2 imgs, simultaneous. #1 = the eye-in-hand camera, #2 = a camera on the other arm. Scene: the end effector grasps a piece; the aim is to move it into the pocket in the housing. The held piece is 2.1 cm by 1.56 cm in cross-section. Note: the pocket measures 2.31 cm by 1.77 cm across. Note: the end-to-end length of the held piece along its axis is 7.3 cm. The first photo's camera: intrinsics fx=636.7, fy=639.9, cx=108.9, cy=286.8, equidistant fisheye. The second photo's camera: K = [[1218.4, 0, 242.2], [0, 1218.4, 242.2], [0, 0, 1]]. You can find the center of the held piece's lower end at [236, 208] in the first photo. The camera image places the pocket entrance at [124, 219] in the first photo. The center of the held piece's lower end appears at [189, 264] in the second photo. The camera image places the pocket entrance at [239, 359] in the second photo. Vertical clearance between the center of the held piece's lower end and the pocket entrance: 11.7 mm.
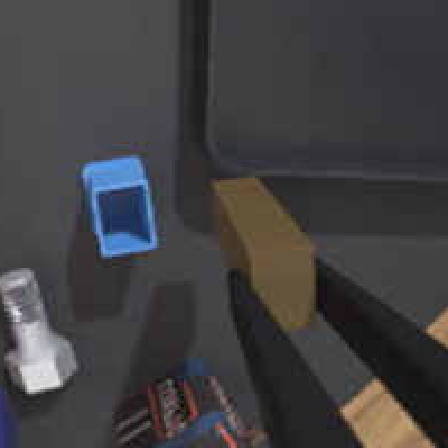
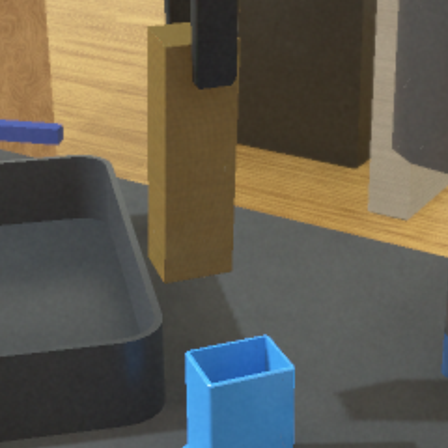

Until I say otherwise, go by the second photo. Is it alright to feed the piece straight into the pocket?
No. Tilt the piece's rear end 2° left and 5° away from the camera, pivoting on its tip. Move the piece 13.8 mm right and 35.5 mm toward the camera. Then slide it straight in.
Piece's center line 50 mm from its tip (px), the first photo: [264, 258]
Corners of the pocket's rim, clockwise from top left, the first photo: [94, 192], [144, 183], [153, 245], [105, 253]
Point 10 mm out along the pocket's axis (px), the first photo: [127, 227]
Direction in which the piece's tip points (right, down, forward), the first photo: [0.03, -0.38, 0.92]
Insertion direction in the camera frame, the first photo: [-0.07, -0.37, 0.93]
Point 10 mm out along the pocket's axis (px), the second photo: [239, 327]
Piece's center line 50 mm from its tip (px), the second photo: [192, 111]
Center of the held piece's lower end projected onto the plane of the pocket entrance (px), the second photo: [190, 299]
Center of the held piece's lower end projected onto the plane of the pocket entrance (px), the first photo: [227, 200]
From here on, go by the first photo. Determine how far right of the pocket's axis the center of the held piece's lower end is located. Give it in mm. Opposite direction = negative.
37.5
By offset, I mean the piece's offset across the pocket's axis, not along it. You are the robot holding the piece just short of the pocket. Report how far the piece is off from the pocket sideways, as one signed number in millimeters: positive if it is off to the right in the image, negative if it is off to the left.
+37.5 mm
